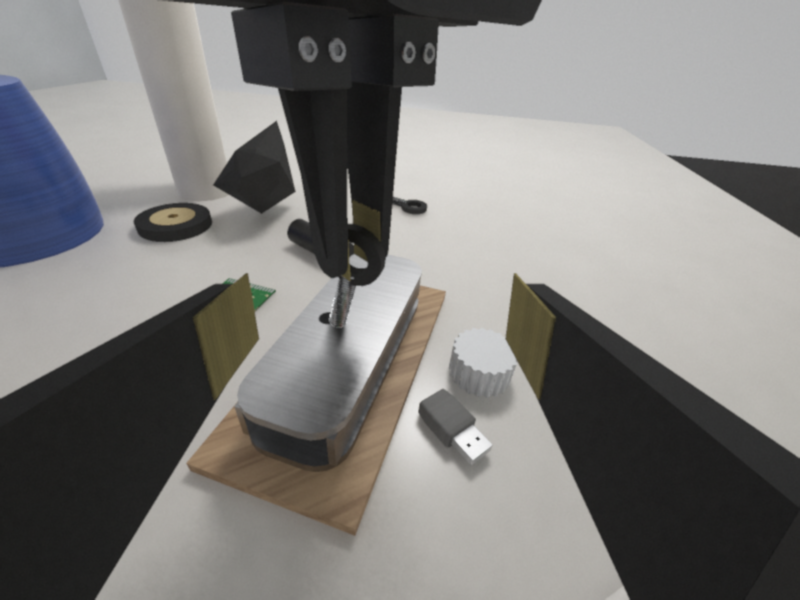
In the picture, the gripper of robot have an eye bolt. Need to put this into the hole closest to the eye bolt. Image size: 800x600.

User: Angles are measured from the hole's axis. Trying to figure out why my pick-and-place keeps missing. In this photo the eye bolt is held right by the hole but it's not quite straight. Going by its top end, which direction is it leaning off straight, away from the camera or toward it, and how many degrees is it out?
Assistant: Toward the camera, 8.0°
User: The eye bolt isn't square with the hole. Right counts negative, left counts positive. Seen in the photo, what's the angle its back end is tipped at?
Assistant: -11.4°
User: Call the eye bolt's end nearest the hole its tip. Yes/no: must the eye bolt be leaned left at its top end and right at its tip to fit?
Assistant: yes
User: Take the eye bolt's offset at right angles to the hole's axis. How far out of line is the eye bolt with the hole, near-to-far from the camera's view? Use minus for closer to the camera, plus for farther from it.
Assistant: -4.9 mm
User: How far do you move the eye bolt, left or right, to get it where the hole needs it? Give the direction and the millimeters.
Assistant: 4.2 mm left
